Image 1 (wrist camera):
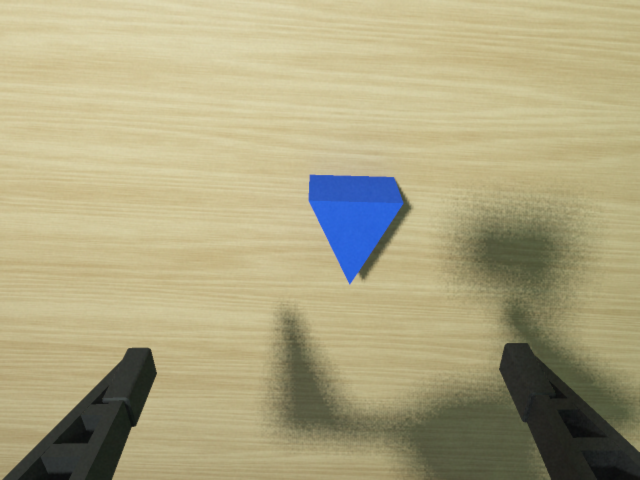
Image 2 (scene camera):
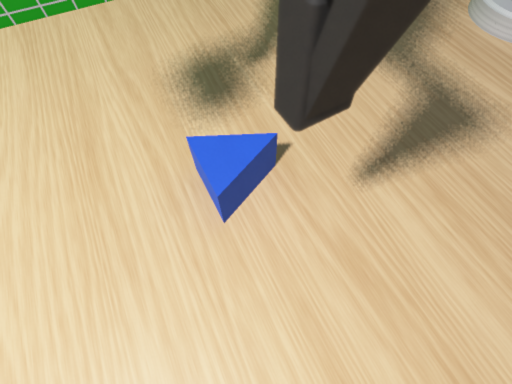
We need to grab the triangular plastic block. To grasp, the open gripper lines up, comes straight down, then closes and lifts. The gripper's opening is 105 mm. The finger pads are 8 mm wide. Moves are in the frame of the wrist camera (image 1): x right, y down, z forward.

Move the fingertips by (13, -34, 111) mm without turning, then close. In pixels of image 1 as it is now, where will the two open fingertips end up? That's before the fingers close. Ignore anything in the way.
(251, 244) and (447, 242)

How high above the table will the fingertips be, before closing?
17 mm

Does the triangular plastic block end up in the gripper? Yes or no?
Yes

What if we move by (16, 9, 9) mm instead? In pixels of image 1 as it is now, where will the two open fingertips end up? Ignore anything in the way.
(214, 380) and (540, 376)

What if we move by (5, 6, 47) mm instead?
(206, 347) and (468, 343)
